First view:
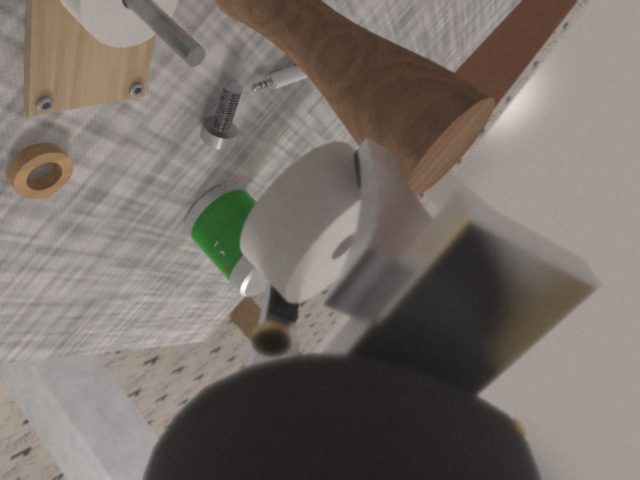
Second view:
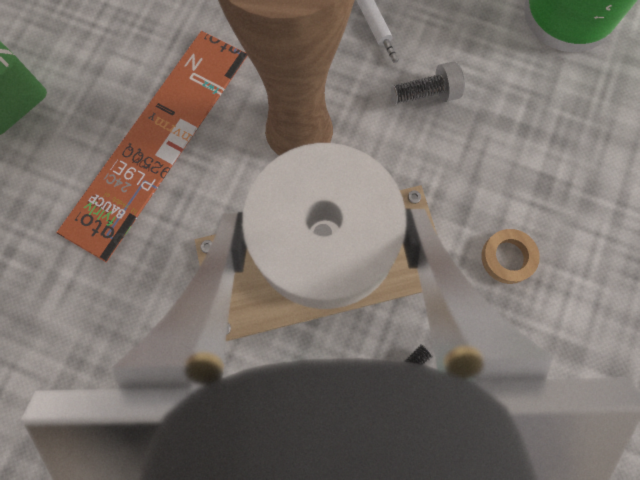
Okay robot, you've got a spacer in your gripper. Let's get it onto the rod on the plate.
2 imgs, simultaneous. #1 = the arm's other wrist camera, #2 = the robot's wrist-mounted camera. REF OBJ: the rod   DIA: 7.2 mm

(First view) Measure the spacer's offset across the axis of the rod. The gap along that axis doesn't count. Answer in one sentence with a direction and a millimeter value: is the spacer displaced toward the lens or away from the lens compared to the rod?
It is displaced 18 mm toward the lens.
